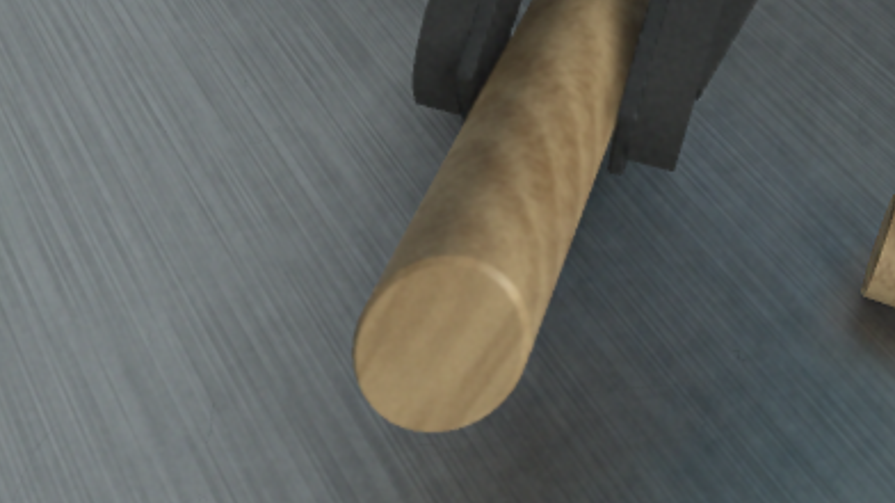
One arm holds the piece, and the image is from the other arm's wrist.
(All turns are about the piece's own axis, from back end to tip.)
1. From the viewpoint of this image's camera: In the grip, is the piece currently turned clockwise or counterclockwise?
clockwise
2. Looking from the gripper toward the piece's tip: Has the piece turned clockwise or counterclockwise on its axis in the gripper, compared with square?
counterclockwise
